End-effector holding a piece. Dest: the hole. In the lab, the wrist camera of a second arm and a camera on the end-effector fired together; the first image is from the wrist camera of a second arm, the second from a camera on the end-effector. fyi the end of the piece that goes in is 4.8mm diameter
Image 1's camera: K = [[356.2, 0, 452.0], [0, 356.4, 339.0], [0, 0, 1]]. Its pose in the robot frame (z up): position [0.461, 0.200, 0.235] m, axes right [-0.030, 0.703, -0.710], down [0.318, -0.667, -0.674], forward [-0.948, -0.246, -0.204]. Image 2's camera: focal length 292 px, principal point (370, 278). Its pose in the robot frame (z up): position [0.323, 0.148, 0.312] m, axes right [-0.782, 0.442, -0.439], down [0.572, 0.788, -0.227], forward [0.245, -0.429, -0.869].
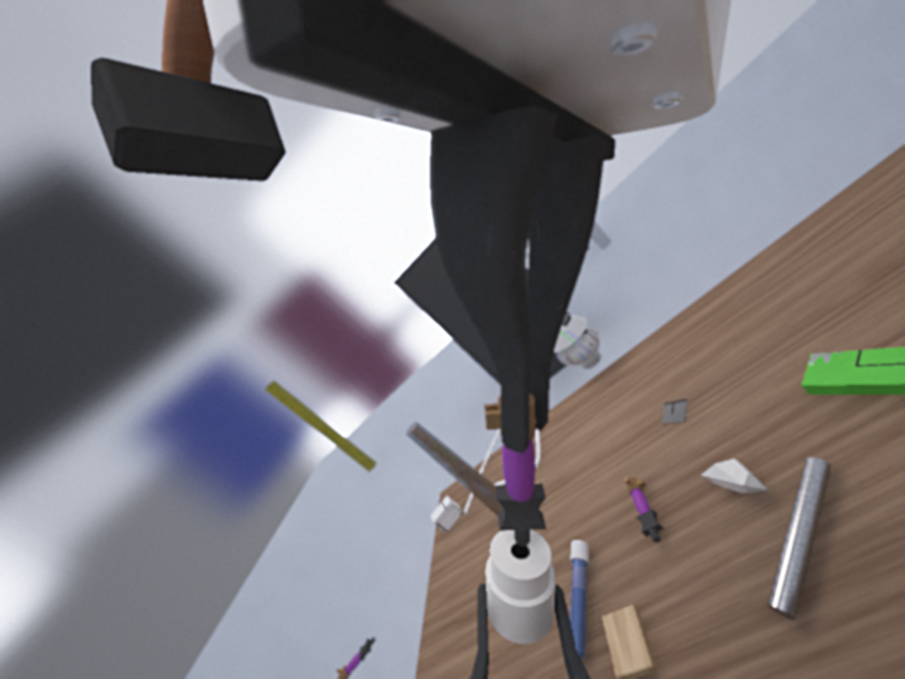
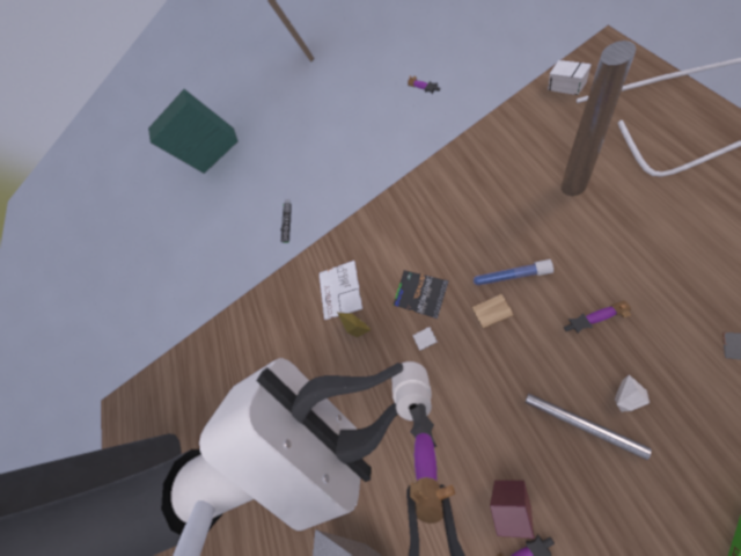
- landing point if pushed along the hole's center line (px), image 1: (522, 540)
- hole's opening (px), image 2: (413, 407)
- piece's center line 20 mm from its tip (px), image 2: (423, 441)
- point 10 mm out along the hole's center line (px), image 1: (520, 524)
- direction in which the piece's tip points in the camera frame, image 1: [0.10, 0.93, 0.36]
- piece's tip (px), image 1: (522, 539)
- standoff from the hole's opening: 0.6 mm

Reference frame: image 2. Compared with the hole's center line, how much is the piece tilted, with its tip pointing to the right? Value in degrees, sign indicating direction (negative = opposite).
4
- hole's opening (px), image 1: (520, 550)
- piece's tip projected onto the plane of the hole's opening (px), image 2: (420, 405)
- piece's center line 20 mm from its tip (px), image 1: (520, 488)
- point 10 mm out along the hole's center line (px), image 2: (416, 423)
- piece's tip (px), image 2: (421, 406)

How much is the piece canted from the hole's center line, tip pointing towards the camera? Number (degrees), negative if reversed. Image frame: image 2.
-1

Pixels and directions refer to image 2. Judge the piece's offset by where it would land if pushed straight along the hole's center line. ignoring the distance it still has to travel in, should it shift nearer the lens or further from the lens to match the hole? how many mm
further from the lens, 0.6 mm

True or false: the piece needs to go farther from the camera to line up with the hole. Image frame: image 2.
True
